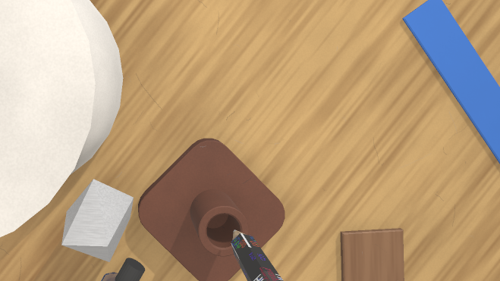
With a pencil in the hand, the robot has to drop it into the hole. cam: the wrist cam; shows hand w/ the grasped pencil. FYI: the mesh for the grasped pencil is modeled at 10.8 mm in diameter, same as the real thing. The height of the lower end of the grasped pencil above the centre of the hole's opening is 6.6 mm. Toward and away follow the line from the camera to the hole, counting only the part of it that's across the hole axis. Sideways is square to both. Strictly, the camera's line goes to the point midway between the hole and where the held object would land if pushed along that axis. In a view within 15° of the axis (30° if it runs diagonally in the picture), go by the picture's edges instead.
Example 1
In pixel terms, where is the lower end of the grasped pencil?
[234, 230]

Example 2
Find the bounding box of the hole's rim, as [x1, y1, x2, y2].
[207, 214, 240, 248]

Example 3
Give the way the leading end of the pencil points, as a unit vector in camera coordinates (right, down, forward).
[0.00, 0.00, 1.00]

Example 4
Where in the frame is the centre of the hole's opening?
[223, 231]

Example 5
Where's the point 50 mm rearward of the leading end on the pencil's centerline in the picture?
[262, 277]

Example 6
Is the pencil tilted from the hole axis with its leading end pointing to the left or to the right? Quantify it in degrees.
right, 1°

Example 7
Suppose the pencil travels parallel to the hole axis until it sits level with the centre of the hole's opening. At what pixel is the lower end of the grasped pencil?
[231, 226]

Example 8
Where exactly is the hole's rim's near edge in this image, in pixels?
[215, 217]

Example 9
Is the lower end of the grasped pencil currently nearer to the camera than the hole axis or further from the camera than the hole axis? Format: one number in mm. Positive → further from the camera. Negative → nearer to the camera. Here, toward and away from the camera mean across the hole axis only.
-0.3

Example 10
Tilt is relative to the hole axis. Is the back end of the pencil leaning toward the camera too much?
Yes

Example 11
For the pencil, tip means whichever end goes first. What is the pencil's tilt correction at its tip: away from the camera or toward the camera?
The tip needs 3° toward the camera.

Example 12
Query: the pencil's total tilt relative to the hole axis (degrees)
3°
